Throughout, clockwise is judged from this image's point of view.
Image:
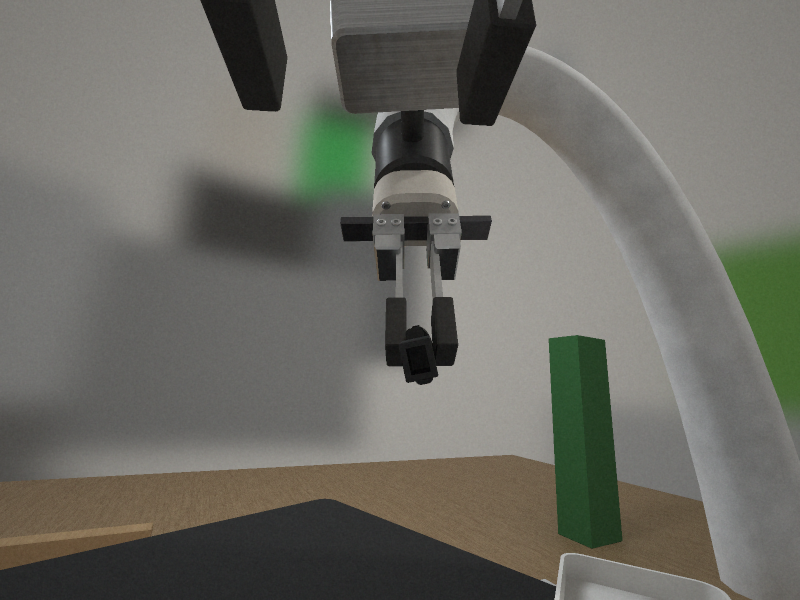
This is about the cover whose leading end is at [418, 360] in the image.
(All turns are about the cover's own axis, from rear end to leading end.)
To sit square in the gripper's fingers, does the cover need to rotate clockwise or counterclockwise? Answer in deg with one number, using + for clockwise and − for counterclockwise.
12
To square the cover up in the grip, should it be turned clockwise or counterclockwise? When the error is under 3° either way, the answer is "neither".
clockwise
